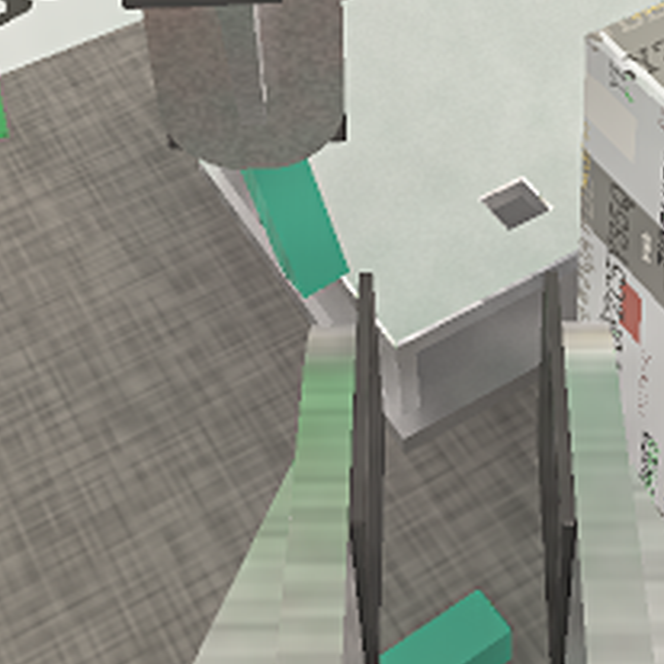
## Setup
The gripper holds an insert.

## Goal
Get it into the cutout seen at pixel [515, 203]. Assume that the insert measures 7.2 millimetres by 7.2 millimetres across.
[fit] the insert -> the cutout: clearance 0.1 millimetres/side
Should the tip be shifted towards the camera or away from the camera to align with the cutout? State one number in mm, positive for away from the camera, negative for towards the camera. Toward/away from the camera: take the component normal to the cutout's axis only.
18.9
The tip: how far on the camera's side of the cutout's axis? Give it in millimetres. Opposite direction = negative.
18.9
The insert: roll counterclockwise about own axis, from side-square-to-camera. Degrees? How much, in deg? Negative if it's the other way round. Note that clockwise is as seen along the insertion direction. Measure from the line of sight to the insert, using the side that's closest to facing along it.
13
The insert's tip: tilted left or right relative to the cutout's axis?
Right
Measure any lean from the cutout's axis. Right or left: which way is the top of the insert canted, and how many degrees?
Left, 11 degrees
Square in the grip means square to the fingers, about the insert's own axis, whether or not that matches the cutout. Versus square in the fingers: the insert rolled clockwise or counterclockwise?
Counterclockwise
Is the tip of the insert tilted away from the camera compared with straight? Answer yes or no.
no
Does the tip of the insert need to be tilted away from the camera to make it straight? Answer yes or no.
yes
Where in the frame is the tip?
[316, 273]
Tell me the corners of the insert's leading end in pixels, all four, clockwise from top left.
[282, 272], [327, 246], [350, 273], [305, 301]
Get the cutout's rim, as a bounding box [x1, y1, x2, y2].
[481, 178, 550, 228]
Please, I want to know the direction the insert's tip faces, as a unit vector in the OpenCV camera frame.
[0.24, 0.78, 0.57]
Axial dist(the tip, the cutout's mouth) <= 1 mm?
No
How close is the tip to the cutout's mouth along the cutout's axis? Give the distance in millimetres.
8.8 mm
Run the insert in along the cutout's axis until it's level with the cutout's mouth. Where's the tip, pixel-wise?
[322, 315]
